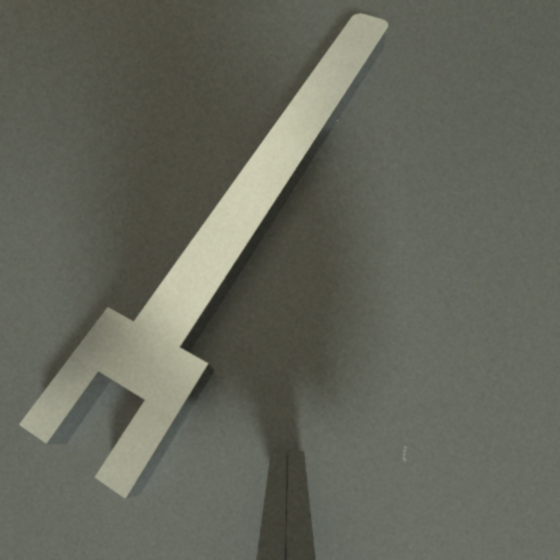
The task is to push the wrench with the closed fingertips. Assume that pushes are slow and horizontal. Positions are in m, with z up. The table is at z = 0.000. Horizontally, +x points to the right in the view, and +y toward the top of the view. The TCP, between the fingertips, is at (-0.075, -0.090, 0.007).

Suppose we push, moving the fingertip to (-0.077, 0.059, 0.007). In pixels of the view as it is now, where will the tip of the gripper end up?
(281, 114)

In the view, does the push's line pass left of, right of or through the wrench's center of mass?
Right of it

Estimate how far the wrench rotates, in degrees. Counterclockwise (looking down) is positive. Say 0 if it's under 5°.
11

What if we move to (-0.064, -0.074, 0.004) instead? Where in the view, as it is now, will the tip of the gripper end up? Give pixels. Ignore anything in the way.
(322, 414)
